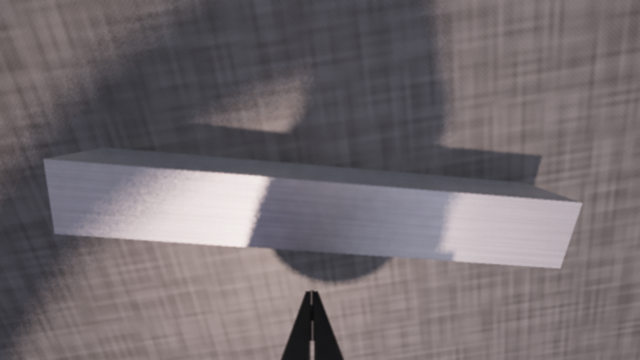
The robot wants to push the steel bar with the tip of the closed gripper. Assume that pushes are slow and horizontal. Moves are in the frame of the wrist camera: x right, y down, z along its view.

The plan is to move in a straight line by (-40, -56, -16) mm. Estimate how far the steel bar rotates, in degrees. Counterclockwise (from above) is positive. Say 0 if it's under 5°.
-14

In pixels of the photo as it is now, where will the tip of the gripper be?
(218, 182)

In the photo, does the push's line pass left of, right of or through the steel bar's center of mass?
Left of it
